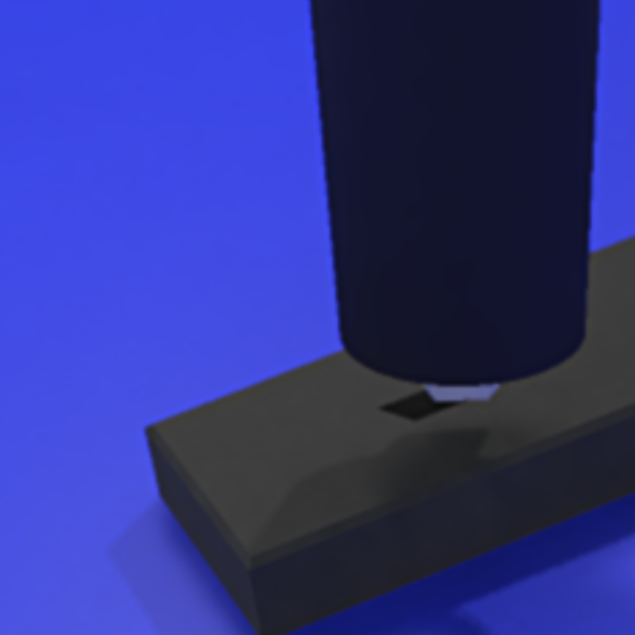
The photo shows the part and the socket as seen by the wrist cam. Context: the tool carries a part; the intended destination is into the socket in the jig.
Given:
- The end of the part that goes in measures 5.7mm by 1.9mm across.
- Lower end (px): (461, 391)
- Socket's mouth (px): (433, 399)
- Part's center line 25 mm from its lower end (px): (453, 70)
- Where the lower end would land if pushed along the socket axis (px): (463, 417)
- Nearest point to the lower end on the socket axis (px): (430, 373)
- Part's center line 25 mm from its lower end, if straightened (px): (425, 37)

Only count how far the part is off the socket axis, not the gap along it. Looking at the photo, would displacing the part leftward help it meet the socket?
Yes

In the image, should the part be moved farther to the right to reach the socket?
No

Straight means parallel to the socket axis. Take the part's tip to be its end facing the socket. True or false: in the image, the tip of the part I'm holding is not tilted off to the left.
False

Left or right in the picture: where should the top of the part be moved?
Left

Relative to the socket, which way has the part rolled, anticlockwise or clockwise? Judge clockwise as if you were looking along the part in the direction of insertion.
Clockwise

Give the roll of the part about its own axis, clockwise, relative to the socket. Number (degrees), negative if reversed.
30

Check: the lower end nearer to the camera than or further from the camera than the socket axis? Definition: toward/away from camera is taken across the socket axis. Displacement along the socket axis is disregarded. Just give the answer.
Nearer

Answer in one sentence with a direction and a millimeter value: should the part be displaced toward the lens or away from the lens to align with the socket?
It should be displaced 2.0 mm away from the lens.

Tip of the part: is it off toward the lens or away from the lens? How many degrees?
Away from the lens, 9°
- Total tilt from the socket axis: 9°
